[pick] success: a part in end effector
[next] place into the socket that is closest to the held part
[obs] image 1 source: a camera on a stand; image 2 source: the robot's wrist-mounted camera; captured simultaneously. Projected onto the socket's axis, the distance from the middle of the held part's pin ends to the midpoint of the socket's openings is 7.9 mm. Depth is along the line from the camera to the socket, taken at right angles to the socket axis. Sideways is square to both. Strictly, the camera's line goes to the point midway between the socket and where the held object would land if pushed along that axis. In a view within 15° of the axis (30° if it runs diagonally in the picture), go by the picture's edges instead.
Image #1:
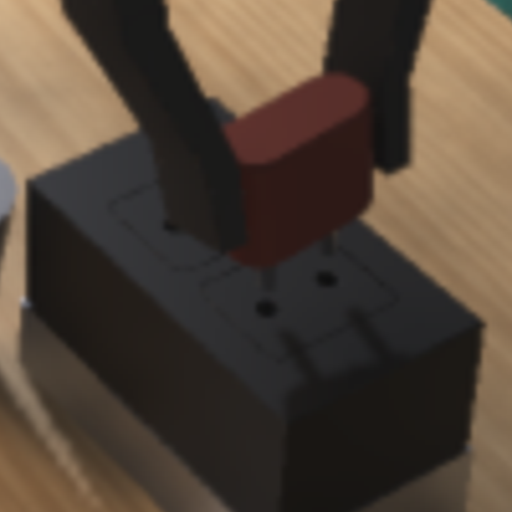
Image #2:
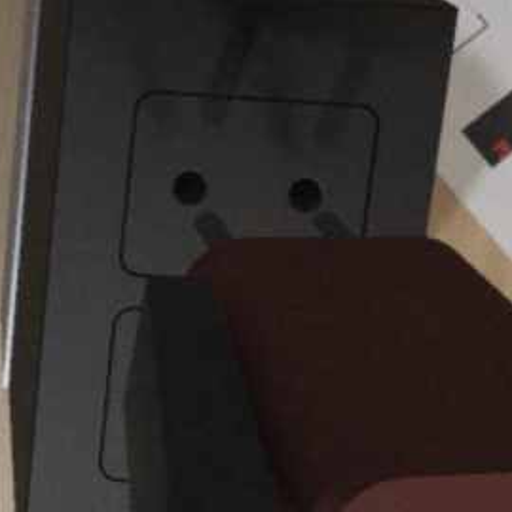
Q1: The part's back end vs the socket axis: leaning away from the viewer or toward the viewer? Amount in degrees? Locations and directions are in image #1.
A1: toward, 4°

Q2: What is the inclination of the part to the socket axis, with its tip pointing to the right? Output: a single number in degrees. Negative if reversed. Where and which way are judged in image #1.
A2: 5

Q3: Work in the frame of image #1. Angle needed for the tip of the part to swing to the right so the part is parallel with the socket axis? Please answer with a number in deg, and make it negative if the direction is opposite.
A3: -5
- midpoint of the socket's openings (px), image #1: (297, 293)
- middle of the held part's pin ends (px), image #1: (298, 269)
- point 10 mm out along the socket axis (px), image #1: (299, 263)
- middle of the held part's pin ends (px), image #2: (265, 222)
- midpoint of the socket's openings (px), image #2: (248, 191)
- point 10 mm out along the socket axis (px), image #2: (270, 228)
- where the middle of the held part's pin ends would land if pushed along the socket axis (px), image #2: (248, 193)
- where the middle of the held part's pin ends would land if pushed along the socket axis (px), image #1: (296, 293)
